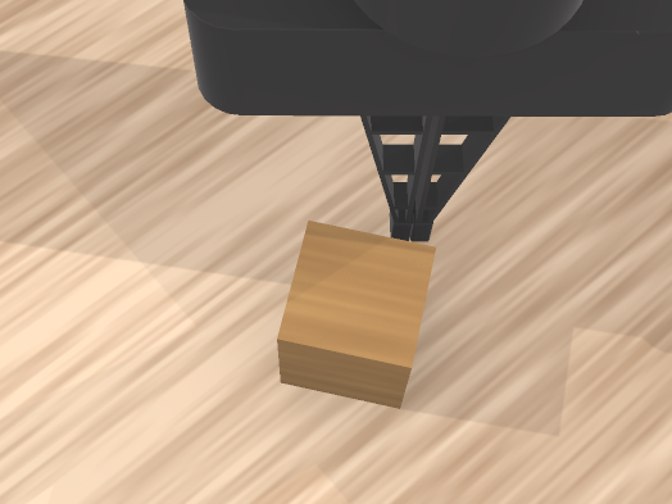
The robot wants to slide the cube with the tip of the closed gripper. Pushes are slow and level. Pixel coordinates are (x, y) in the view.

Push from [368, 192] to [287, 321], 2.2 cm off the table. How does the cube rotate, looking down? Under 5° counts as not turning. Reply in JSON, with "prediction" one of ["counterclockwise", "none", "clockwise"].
{"prediction": "counterclockwise"}

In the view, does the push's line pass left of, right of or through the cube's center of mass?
Left of it

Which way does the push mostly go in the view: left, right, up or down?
down
